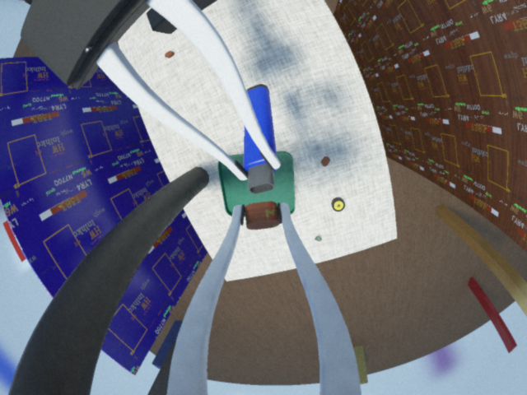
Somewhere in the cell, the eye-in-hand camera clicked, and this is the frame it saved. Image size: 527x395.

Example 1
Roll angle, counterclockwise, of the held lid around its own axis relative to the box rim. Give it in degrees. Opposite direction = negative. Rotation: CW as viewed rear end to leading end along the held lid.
-20.2
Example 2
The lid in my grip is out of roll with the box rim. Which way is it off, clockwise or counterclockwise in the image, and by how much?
Clockwise, by 20.2°.
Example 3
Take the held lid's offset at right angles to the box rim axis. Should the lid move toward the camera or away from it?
toward
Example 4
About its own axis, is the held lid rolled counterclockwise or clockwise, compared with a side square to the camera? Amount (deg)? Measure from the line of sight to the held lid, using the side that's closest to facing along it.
clockwise, 0.6°
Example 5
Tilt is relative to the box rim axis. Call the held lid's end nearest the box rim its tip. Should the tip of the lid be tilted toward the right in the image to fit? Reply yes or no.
yes
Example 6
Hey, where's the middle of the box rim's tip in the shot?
(261,188)
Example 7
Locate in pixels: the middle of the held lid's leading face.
(260,206)
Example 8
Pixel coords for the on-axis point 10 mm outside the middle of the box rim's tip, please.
(262,201)
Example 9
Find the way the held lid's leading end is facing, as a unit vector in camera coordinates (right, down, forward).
[-0.12, -0.87, 0.49]
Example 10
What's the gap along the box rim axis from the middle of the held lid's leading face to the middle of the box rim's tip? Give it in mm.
11.1 mm
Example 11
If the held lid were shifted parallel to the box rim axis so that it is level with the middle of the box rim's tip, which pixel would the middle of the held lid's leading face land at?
(260,192)
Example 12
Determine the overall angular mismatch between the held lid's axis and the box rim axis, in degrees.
4.4°
